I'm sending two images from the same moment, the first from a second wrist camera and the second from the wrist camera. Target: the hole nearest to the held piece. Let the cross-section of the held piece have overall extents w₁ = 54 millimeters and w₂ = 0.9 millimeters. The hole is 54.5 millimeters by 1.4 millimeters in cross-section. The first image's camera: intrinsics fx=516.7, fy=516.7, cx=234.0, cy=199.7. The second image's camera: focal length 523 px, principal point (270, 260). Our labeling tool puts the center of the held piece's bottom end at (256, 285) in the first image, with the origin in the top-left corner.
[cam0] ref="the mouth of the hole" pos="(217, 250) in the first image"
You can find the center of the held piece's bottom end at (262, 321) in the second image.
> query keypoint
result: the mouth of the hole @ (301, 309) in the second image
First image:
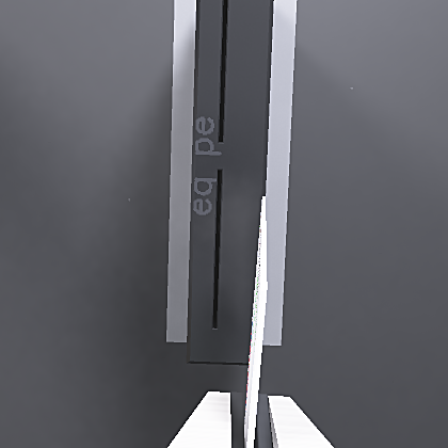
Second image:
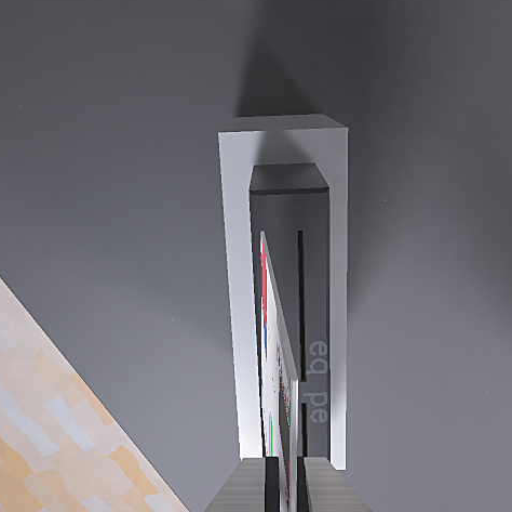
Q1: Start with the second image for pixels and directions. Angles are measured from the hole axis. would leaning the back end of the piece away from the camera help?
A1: yes

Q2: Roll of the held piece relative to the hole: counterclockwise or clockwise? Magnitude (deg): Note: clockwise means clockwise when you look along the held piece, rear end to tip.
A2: clockwise, 2 degrees

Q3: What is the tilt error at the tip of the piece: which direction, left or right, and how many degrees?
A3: Left, 3°

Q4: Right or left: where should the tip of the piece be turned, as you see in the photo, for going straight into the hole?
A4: right

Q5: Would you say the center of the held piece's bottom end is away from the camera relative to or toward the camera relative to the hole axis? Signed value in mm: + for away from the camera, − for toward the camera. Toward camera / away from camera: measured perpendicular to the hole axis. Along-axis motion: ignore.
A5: -6.4

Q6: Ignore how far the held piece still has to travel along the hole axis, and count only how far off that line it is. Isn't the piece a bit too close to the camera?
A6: Yes

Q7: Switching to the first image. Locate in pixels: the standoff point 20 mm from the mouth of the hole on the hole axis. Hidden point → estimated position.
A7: (215, 263)

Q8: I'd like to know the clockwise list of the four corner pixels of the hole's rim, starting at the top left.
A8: (217, 172), (221, 173), (216, 326), (212, 326)

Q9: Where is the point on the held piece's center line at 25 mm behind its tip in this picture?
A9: (255, 316)

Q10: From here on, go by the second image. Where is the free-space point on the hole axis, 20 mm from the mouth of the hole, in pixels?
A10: (305, 336)

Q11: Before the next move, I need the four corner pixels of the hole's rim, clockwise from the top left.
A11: (298, 233), (302, 233), (305, 378), (301, 378)

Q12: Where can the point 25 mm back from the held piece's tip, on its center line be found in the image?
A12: (267, 359)

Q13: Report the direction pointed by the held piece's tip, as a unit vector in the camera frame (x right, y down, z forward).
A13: [-0.06, -0.26, 0.96]

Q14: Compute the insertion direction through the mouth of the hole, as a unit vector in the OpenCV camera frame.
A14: [0.00, -0.32, 0.95]

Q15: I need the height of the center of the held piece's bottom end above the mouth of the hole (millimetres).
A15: 21.2 mm

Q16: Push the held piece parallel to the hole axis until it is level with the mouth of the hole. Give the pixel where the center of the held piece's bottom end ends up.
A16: (263, 294)

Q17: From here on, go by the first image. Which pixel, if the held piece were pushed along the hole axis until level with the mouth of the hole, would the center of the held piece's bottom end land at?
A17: (253, 269)
